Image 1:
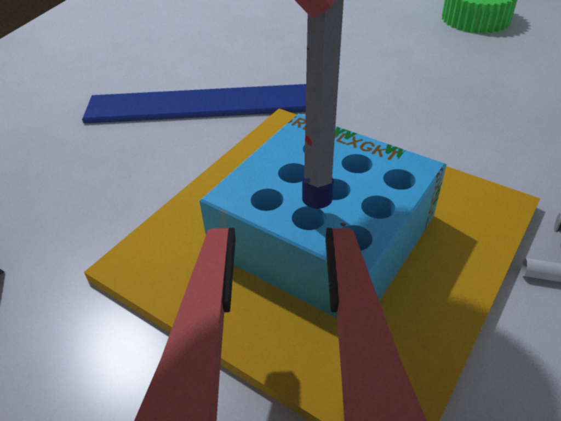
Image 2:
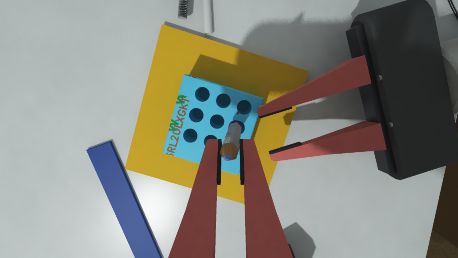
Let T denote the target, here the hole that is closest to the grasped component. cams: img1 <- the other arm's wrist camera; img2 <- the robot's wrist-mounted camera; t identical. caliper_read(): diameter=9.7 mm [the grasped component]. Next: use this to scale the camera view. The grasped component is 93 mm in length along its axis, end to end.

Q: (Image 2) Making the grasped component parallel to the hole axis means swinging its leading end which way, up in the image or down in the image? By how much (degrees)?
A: 0.0°

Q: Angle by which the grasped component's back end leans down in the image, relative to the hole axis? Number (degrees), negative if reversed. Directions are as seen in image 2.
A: 0.0

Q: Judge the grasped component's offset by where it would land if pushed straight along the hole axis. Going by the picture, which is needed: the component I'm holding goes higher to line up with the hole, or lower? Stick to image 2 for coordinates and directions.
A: lower

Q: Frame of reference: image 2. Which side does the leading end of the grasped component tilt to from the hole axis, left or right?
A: Right

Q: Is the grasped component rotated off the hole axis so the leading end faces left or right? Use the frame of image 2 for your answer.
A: Right

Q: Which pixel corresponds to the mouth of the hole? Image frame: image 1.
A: [308, 217]

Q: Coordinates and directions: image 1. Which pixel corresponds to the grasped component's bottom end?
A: [317, 200]

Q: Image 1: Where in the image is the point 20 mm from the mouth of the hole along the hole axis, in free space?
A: [309, 170]

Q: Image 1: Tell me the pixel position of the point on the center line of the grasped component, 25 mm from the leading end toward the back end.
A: [320, 134]

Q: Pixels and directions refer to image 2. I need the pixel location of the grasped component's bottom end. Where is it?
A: [235, 126]

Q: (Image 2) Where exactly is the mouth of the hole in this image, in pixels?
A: [237, 127]

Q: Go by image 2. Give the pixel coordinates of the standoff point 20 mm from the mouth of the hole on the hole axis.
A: [238, 132]

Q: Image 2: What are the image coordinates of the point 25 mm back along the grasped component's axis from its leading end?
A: [233, 132]

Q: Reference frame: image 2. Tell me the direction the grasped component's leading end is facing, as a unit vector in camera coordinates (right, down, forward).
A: [0.05, -0.16, 0.99]

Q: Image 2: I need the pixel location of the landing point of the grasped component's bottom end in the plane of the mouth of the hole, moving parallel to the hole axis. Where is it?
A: [235, 125]

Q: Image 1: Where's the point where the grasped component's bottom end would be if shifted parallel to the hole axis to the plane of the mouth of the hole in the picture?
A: [316, 215]
